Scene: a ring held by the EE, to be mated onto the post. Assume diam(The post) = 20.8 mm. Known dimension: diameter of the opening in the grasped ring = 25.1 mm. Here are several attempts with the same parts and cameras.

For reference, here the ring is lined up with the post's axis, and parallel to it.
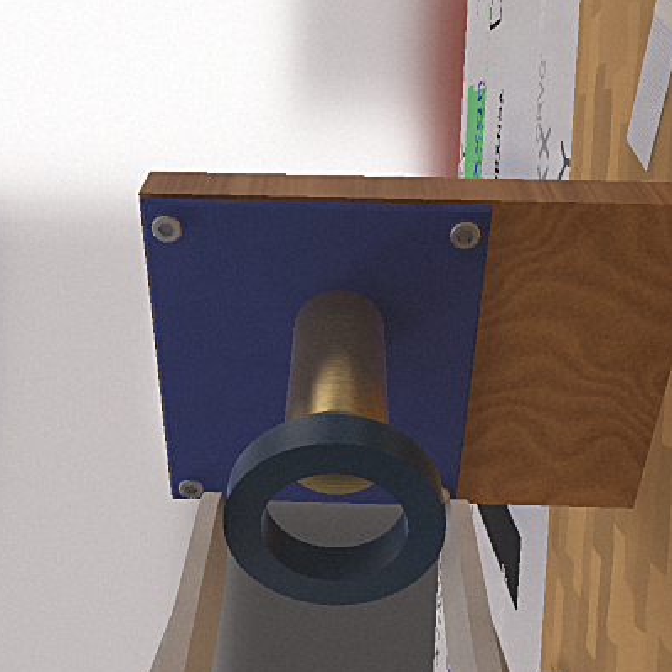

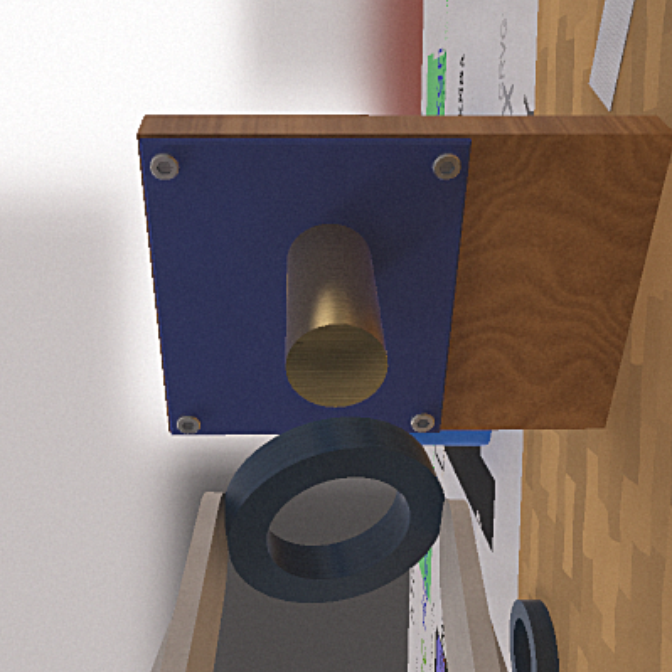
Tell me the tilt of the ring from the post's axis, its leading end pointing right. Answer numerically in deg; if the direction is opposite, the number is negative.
-10
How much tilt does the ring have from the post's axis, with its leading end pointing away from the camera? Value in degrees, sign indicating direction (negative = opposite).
-3
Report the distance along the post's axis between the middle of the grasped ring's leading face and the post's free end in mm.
30.3 mm

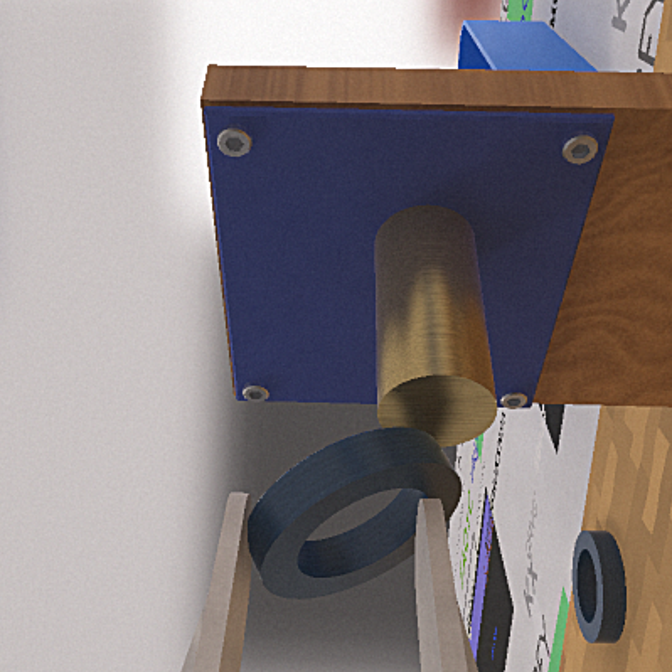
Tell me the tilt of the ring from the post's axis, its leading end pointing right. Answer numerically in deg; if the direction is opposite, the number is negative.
-26
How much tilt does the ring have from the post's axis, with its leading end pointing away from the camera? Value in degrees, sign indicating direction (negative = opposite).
-3
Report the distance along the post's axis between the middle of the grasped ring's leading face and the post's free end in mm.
10.1 mm

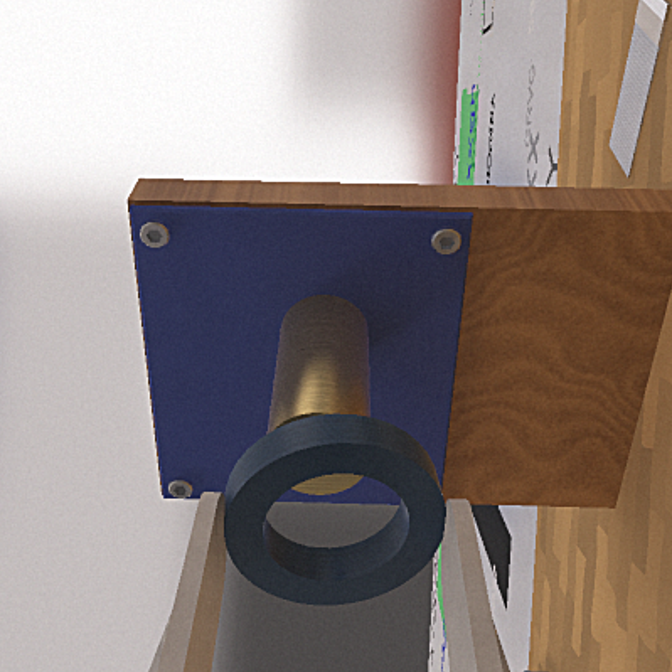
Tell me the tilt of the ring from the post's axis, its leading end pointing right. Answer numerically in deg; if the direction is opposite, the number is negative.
-6
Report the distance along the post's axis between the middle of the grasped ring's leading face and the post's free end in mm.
14.8 mm

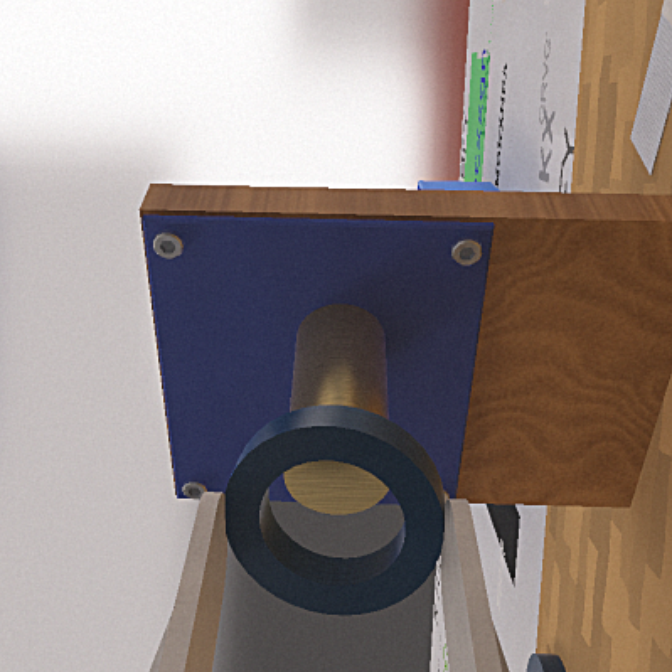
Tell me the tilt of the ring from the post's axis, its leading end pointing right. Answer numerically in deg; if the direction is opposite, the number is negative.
7
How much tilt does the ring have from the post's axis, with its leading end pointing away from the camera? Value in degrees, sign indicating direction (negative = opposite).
14
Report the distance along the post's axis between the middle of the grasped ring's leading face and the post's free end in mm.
10.9 mm

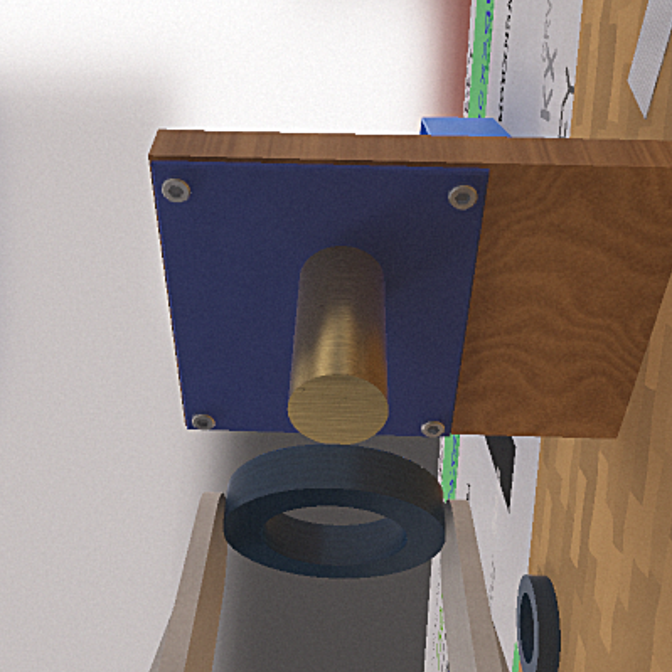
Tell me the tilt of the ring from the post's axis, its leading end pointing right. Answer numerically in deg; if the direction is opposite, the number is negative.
0
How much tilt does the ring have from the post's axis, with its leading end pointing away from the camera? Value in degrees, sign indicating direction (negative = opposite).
-13
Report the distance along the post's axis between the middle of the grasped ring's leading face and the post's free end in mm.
27.3 mm

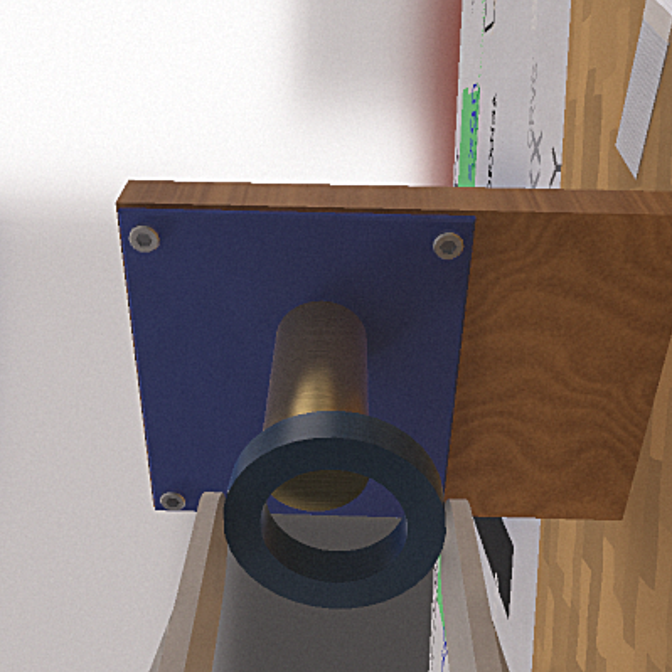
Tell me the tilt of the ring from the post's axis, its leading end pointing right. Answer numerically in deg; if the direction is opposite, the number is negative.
2
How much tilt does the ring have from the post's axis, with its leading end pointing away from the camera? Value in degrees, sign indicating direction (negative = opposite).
3
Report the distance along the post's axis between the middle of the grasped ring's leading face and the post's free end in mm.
7.4 mm
